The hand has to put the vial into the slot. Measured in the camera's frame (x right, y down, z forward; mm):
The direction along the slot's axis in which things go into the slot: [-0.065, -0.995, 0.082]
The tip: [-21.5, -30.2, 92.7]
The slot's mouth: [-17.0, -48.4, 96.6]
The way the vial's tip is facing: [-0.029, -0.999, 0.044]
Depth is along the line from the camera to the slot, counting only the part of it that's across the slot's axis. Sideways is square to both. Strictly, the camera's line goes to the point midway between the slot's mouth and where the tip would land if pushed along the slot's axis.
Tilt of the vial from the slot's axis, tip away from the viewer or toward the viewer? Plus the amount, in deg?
Toward, 2°
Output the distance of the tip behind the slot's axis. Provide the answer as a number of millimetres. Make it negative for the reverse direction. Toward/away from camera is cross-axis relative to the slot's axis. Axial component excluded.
-1
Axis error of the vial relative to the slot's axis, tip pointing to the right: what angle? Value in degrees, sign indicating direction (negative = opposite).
2
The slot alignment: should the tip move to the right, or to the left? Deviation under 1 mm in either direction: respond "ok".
Right
